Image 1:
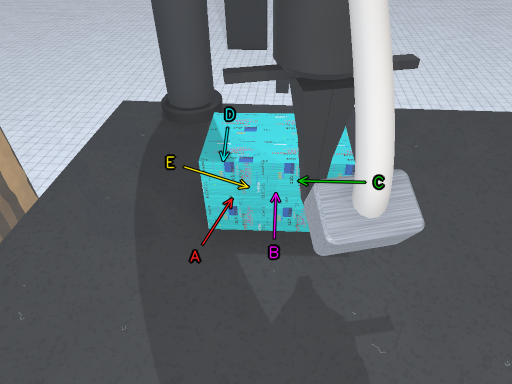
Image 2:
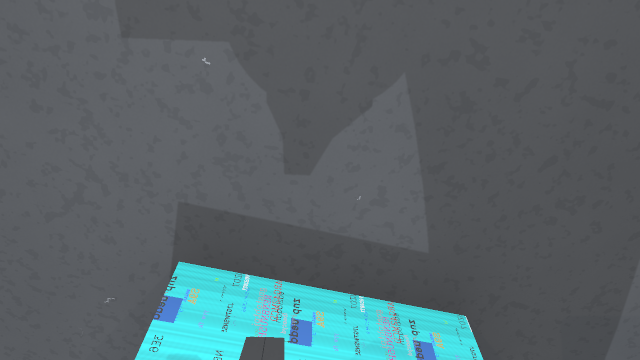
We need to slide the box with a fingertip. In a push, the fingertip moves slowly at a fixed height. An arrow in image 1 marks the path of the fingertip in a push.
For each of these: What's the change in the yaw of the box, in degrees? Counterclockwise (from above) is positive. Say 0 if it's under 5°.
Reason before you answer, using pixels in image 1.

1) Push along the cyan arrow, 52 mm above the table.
Center of mass: [276, 170]
Path: [227, 127] to [223, 160]
Looking along the push, its line passes 51 mm right of the center of mass.
Pushing on the right turns it counterclockwise.
Answer: 30
